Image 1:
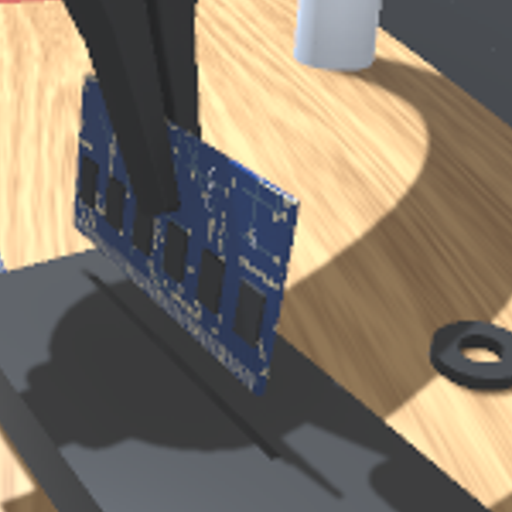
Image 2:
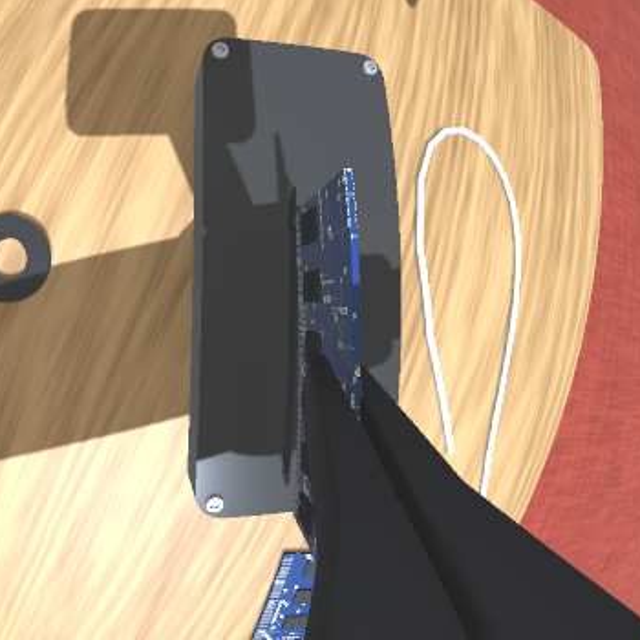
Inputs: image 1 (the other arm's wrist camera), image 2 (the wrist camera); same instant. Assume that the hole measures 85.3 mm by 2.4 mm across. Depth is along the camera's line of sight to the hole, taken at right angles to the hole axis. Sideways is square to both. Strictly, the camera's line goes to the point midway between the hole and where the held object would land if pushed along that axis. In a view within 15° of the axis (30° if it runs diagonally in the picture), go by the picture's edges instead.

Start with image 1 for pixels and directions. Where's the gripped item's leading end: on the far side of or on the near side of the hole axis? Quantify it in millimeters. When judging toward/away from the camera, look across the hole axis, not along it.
Far side, 8 mm

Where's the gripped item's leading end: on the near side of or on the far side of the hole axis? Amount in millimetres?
Far side, 8 mm

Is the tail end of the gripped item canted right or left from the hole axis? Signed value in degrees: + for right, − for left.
7

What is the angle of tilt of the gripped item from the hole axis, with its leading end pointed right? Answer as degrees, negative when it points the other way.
-7

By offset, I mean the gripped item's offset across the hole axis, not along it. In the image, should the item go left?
No

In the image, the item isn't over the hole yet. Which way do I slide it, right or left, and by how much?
Right, 4 mm

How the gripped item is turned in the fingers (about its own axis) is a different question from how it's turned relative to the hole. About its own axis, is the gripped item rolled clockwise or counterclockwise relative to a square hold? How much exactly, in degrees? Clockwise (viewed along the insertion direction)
0°

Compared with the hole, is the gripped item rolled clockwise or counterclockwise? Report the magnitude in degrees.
Counterclockwise, 1°

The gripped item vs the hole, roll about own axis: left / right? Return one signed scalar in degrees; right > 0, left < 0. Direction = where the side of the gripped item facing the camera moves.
1

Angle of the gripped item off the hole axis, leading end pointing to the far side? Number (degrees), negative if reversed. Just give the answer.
-2

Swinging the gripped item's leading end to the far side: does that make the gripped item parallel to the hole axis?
Yes

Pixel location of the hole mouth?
[171, 354]

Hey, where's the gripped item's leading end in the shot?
[154, 298]

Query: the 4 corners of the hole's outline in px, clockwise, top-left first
[88, 278], [97, 276], [278, 453], [268, 457]

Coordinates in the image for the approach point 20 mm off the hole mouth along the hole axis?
[170, 278]

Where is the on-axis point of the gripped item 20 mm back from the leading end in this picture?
[164, 220]

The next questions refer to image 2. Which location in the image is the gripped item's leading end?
[301, 370]

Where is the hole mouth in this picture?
[293, 333]

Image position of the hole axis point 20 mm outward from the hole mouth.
[320, 340]

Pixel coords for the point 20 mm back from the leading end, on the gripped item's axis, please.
[322, 383]

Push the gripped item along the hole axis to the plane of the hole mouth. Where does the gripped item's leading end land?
[289, 365]

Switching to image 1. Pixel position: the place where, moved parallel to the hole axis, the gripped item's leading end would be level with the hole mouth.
[155, 334]

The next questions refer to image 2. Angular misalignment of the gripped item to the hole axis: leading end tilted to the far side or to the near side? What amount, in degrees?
Far side, 7°

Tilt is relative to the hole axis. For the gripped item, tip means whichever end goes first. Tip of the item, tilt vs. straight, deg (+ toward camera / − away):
-7°
